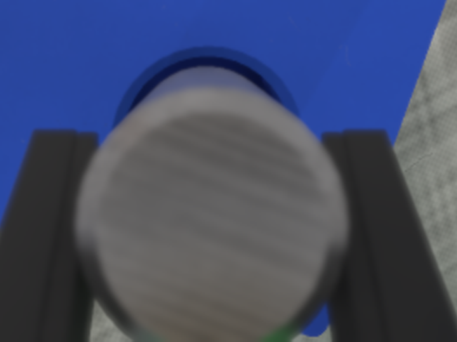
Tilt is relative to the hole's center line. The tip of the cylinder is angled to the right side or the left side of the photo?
It is angled to the right side.
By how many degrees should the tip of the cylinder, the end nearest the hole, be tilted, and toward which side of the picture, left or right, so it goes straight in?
4° to the left
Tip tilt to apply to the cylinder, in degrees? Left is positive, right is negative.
+4°
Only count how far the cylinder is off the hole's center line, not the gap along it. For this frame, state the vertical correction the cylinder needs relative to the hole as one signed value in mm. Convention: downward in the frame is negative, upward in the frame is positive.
-1.6 mm
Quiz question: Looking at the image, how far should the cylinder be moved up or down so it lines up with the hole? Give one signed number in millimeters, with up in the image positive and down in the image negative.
-1.6 mm
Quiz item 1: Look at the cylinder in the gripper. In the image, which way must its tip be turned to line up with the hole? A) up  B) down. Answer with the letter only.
A
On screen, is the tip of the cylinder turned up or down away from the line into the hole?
down
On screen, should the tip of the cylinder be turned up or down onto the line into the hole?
up
